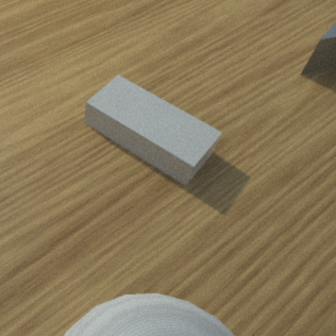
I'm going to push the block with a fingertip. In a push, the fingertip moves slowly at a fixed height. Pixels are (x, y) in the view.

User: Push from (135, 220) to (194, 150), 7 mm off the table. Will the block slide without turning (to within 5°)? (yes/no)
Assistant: no
